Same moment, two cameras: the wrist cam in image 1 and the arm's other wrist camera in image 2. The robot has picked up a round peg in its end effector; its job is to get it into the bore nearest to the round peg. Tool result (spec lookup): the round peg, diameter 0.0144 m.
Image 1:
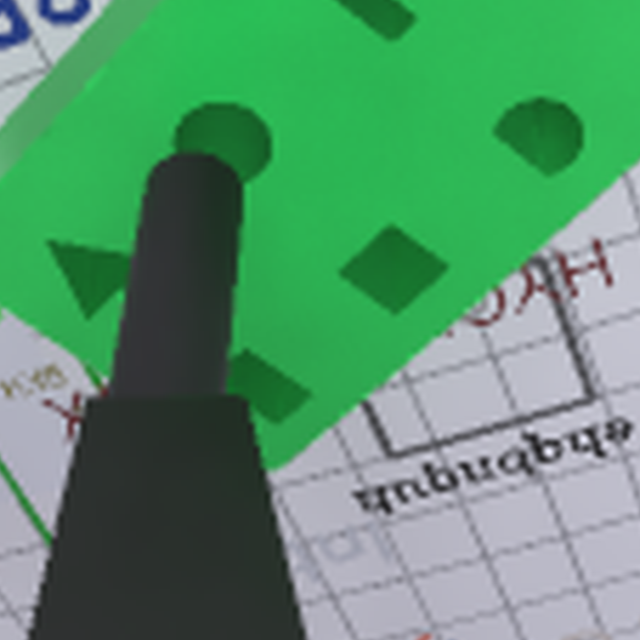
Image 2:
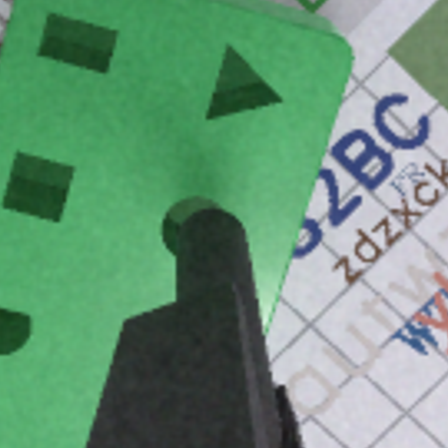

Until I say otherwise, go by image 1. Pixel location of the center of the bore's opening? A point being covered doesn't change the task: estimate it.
(223, 144)
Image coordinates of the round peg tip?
(194, 194)
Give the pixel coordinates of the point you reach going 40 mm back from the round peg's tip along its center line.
(169, 376)
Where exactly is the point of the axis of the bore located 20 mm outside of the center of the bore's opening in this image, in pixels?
(214, 222)
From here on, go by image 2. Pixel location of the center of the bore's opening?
(196, 230)
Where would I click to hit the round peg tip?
(211, 242)
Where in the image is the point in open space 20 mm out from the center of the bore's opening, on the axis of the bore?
(198, 263)
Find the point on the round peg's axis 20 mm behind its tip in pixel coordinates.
(215, 278)
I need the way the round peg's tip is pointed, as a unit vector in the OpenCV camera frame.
[-0.03, -0.19, 0.98]
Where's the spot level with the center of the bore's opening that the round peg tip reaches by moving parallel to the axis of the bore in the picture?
(209, 222)
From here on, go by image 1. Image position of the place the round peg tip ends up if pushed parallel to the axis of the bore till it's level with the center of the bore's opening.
(200, 146)
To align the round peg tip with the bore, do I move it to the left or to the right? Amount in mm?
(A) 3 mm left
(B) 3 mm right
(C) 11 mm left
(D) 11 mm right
B
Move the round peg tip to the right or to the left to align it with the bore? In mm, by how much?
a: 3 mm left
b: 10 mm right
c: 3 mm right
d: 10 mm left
c
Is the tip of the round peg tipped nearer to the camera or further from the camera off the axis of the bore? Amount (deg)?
0°
